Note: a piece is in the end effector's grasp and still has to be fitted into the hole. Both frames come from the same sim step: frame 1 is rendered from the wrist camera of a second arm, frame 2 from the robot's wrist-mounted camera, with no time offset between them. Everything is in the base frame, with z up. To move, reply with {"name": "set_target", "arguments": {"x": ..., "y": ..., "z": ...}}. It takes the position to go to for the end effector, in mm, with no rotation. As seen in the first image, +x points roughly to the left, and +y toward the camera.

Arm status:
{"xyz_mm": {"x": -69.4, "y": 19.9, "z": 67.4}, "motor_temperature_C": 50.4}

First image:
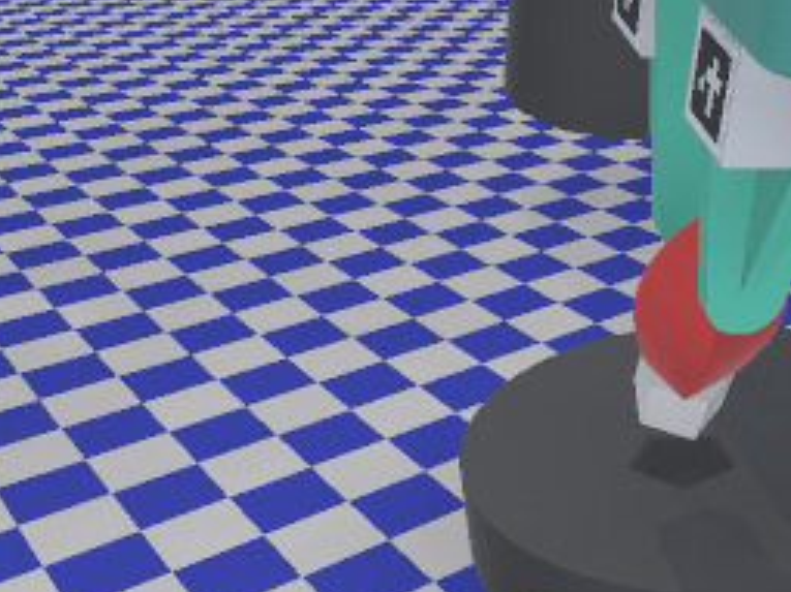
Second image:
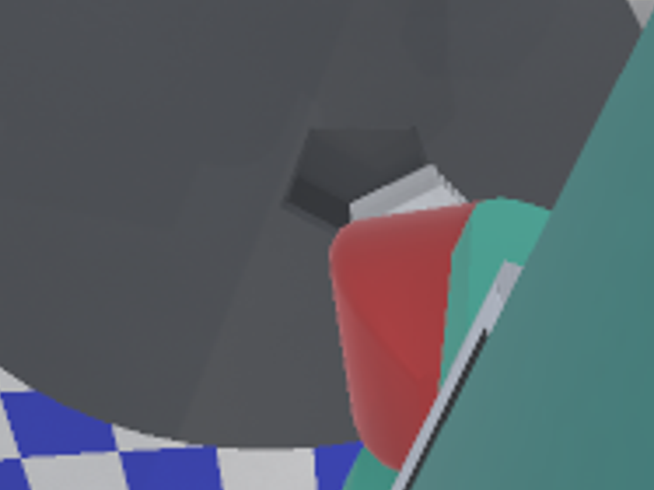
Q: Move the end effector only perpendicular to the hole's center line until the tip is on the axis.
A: {"name": "set_target", "arguments": {"x": -70.6, "y": 12.6, "z": 67.4}}
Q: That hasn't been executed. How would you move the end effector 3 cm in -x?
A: {"name": "set_target", "arguments": {"x": -99.4, "y": 19.9, "z": 67.4}}
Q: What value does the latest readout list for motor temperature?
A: 50.4 C
